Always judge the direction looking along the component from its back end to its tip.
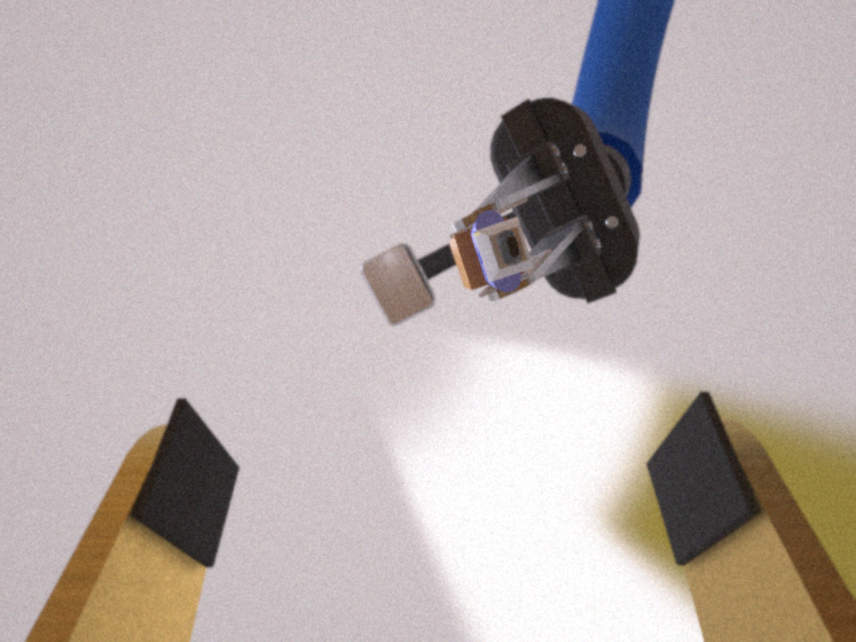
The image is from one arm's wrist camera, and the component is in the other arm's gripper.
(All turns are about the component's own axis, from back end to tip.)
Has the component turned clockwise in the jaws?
no
